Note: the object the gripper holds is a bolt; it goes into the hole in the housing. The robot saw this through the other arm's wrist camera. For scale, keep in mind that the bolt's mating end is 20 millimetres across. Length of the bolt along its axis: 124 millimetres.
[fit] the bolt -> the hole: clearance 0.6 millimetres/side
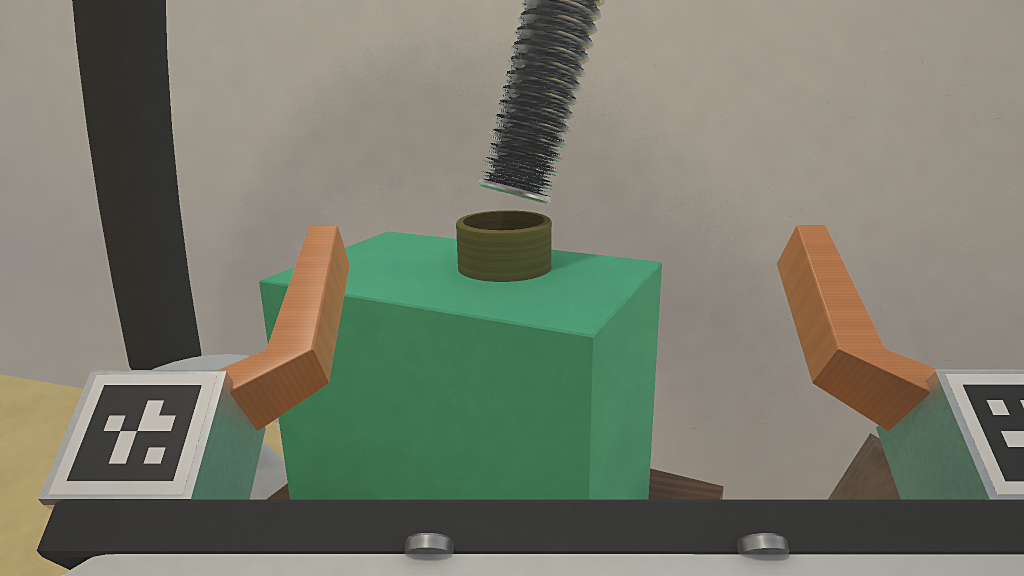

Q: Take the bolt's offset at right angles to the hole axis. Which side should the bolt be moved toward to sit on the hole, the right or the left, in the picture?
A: left
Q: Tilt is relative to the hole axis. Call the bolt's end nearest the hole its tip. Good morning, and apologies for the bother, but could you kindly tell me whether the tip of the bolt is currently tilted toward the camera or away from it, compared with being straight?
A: Toward
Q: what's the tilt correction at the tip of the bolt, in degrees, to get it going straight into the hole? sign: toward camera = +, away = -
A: -12°
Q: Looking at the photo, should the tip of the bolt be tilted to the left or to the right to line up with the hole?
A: To the right.
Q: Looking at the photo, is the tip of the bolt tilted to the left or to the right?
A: To the left.
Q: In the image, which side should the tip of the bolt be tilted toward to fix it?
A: Right
